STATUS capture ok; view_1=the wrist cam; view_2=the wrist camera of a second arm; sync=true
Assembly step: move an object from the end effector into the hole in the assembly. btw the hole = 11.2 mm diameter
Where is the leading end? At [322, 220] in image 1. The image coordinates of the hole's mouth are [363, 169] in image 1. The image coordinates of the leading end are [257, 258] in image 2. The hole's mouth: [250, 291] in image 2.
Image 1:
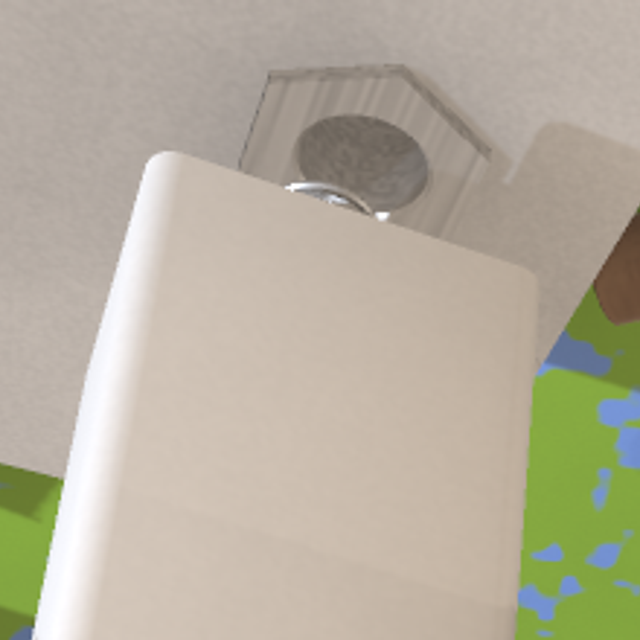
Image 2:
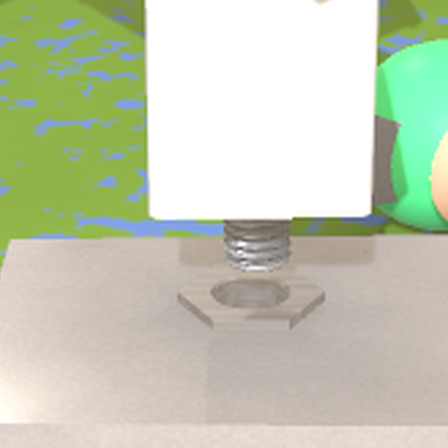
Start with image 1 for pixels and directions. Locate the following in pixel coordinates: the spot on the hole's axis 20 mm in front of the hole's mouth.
[340, 344]
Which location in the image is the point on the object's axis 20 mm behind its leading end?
[296, 404]
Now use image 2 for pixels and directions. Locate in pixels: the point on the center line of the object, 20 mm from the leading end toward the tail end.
[258, 129]
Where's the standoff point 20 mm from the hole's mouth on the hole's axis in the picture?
[251, 166]
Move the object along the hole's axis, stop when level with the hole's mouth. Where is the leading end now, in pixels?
[256, 299]
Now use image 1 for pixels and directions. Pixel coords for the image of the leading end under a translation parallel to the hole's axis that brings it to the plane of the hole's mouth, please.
[330, 165]
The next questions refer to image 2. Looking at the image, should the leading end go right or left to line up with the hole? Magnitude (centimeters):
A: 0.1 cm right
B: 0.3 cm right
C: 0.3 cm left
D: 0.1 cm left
D
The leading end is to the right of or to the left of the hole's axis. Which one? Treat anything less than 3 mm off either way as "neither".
neither
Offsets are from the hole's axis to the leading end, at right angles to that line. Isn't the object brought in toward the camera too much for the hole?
Yes
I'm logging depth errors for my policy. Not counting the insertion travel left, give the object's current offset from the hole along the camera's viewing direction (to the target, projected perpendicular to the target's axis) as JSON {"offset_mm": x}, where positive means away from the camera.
{"offset_mm": -3}
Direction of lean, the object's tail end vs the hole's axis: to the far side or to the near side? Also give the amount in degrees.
0°
